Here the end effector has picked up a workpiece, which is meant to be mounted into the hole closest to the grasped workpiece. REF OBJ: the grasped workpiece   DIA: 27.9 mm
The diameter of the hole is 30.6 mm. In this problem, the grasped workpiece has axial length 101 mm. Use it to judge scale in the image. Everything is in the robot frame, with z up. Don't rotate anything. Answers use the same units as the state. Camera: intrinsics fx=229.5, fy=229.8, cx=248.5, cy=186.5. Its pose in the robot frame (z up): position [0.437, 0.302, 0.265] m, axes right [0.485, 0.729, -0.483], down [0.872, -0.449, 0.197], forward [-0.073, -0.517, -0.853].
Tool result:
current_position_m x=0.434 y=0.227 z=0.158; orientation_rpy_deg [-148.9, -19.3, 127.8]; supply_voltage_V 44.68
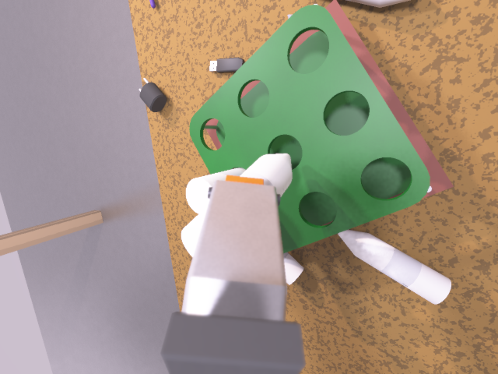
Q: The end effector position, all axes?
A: x=0.434 y=0.227 z=0.158
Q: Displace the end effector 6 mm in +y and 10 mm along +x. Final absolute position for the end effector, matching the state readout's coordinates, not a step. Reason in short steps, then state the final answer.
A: Now at x=0.434 y=0.227 z=0.158
Move by x=0.010 y=0.006 z=0.000
x: 0.434 + 0.010 = 0.444
y: 0.227 + 0.006 = 0.233
z: 0.158 + 0.000 = 0.158
=> x=0.444 y=0.233 z=0.158
